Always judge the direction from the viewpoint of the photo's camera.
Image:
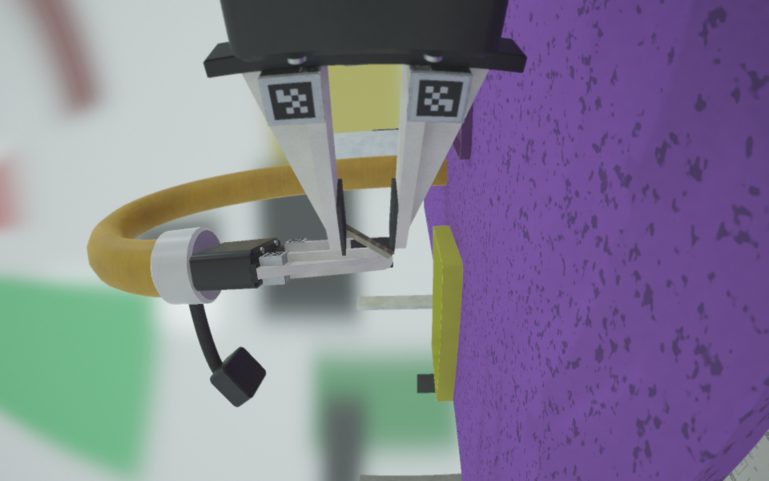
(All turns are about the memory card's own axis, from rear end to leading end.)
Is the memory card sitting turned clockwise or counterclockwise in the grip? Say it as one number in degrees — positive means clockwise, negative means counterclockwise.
31.4
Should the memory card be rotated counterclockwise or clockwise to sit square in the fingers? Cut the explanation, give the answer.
Counterclockwise
